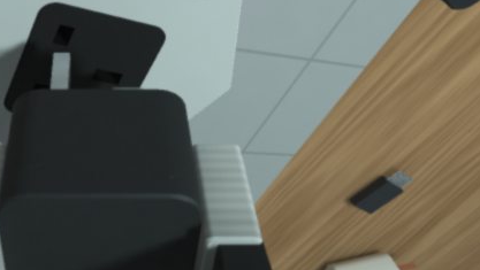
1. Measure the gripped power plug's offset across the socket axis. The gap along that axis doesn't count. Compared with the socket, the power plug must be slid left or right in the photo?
Left
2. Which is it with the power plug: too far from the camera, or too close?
Too close to the camera, 2.7 mm.
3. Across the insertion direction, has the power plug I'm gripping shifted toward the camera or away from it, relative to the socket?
It has shifted toward the camera.
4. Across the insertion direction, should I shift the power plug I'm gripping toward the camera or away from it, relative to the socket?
I should shift it away from the camera.
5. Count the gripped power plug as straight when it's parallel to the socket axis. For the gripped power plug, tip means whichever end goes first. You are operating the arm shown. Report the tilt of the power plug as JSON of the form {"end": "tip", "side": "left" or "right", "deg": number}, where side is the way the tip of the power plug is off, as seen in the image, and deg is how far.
{"end": "tip", "side": "right", "deg": 6}
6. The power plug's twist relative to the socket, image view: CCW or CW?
CCW
